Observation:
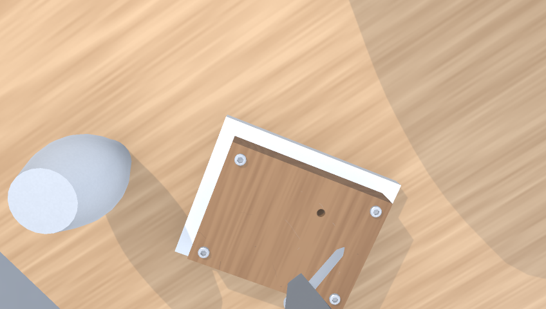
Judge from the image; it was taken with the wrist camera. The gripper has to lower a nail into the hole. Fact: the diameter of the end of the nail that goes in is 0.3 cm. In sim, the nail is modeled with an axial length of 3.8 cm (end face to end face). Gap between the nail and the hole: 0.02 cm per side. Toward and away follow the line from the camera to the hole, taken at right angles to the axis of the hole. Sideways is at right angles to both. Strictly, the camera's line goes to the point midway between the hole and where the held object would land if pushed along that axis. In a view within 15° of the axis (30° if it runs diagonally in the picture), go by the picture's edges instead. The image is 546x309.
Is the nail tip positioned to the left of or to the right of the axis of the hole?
right
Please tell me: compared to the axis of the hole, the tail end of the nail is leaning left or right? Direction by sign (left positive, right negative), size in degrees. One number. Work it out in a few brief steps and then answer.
Tip at [344, 247]
20 mm back along its center line: [320, 275]
If it were straight, that would be at [356, 274]
The difference has a component of 33.8 px left
At about 3.21 px/mm, that's 33.8 / 3.21 = 10.5 mm
Its tail end leans asin(10.5 / 20) = 32° that way, so its tip points right
Final answer: 32
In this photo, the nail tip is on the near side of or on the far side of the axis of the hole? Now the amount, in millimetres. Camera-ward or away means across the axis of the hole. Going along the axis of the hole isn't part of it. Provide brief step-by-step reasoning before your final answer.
Tip at [344, 247], hole at [321, 213]
Gap along the axis ≈ 27.1 mm
Pushed straight in, it lands at [331, 220]
Its miss has a component of 10.8 px to the far side
Scale that way ≈ 2.27 px/mm
Offset = 10.8 / 2.27 = 4.8 mm
Final answer: 4.8 mm to the far side
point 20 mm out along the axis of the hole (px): [328, 231]
